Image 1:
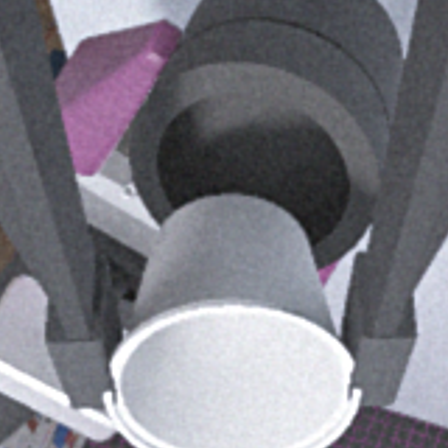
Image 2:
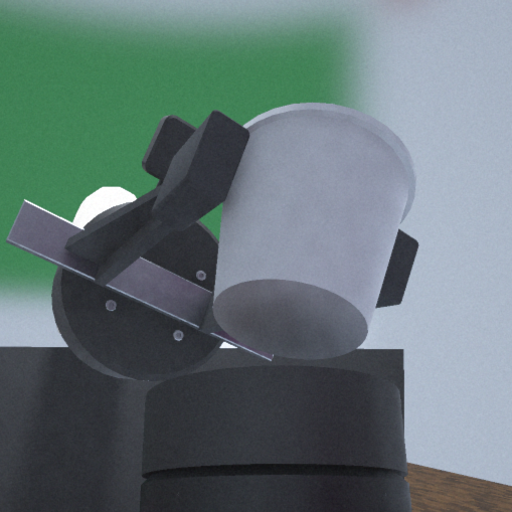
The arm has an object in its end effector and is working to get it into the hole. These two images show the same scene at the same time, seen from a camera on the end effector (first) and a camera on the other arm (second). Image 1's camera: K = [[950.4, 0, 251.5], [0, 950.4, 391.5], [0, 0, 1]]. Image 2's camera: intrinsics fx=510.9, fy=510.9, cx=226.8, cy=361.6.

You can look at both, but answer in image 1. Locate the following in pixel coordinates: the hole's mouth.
(251, 180)
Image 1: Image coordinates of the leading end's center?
(230, 258)
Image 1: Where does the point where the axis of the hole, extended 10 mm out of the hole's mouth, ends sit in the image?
(241, 208)
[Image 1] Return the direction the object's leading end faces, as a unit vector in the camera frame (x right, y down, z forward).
[-0.02, -0.76, 0.65]
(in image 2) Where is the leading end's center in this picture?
(288, 324)
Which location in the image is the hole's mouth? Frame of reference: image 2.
(270, 401)
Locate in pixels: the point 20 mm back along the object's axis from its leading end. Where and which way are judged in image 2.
(302, 250)
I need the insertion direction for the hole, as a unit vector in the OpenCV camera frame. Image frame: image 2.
[0.00, 0.95, -0.30]
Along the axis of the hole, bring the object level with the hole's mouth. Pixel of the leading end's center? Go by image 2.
(290, 392)
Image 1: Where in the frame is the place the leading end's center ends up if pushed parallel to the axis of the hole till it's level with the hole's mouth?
(246, 214)
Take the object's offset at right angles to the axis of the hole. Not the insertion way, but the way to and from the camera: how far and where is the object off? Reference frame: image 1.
9.4 mm too far from the camera
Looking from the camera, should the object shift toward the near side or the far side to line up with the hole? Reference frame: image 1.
Near side
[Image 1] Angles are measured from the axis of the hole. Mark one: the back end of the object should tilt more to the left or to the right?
left
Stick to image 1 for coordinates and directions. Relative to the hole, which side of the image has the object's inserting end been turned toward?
Left
